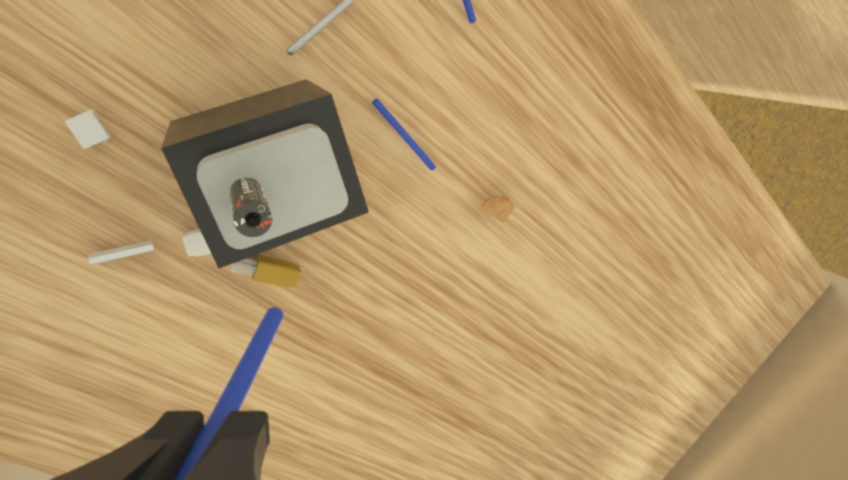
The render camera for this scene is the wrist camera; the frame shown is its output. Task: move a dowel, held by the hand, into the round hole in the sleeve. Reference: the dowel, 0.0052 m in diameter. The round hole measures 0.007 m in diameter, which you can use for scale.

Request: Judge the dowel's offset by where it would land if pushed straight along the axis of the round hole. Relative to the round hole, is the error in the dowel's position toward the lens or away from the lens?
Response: Away from the lens

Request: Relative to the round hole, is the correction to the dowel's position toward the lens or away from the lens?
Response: Toward the lens

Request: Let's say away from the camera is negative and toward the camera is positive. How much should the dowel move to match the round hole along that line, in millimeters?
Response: +0.8 mm

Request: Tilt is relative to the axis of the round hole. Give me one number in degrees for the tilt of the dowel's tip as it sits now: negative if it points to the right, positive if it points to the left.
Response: -20°

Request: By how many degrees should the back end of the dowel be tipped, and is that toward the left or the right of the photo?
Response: 20°, toward the right.

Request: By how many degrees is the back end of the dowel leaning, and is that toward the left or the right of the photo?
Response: 20°, toward the left.
